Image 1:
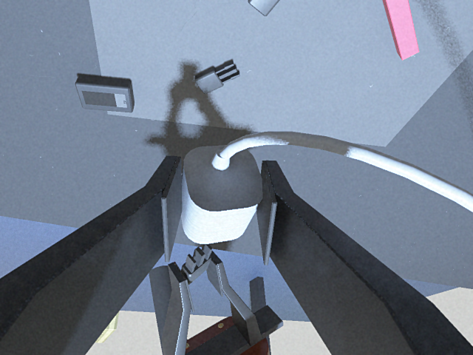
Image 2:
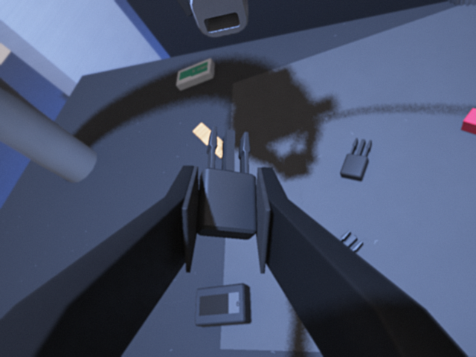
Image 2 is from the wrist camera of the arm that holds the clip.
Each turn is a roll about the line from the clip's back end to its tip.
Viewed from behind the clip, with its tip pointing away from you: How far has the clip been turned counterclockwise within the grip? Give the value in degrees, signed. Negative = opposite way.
-15
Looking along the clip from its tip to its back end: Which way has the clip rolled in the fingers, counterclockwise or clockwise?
Counterclockwise
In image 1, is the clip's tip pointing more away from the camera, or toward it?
Toward
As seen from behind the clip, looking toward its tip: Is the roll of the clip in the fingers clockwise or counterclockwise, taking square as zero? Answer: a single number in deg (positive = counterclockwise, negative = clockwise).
-15
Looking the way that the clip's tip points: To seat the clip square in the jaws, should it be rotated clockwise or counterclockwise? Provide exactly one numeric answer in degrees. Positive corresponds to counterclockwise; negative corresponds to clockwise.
15
